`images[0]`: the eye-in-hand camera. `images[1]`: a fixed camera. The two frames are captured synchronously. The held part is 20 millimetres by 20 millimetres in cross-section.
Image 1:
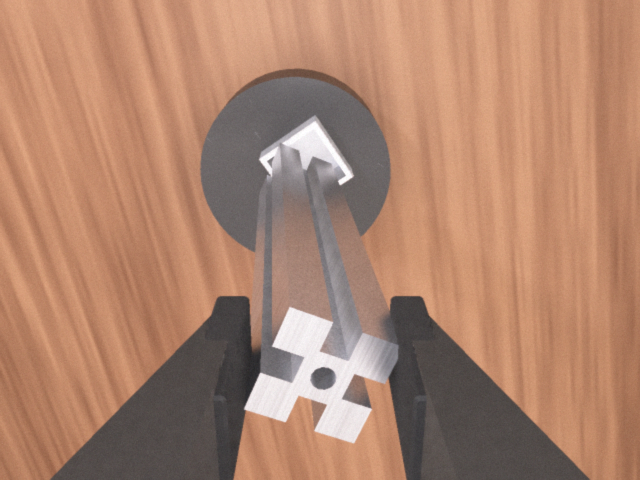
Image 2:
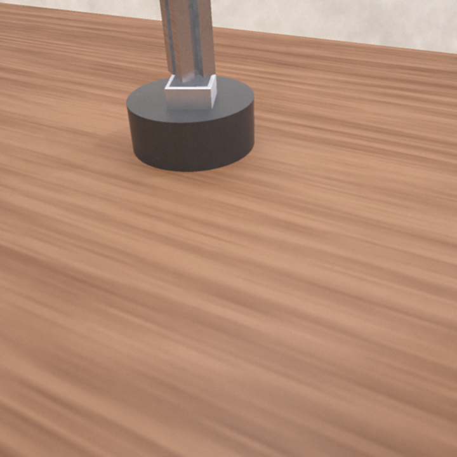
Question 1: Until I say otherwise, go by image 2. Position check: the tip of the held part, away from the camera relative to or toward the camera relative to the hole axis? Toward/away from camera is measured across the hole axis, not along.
Away

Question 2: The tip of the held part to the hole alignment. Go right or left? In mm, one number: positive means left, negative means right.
0.7

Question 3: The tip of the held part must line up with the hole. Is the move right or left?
Left

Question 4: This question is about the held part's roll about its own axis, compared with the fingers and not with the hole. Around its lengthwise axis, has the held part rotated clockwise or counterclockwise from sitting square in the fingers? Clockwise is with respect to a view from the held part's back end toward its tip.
Clockwise

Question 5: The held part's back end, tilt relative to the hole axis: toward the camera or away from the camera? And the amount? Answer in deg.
3° toward

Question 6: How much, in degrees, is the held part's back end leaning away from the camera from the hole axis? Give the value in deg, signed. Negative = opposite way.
-3

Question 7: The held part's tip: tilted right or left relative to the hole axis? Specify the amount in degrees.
1° right

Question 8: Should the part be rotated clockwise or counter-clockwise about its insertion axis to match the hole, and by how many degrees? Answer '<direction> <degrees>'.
clockwise 33

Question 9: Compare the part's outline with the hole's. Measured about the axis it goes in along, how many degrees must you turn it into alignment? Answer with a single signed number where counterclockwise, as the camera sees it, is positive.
-33 degrees
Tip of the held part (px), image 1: [295, 178]
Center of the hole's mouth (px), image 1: [306, 168]
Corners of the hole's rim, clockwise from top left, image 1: [266, 161], [314, 128], [346, 175], [299, 206]
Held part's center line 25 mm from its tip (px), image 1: [298, 197]
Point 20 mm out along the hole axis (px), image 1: [306, 183]
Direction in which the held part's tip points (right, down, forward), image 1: [-0.07, -0.34, 0.94]
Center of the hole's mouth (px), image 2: [191, 80]
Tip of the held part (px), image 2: [191, 72]
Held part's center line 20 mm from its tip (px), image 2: [188, 36]
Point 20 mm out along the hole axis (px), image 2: [188, 43]
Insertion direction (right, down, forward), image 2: [0.03, 0.82, 0.57]
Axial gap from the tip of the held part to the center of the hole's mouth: 2.3 mm
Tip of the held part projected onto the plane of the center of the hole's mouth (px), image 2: [191, 76]
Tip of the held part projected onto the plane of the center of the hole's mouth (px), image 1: [295, 176]

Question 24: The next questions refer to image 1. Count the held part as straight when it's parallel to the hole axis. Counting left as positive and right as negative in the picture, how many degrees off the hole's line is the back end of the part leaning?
-3°

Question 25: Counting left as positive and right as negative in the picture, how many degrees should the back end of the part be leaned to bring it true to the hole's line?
3°
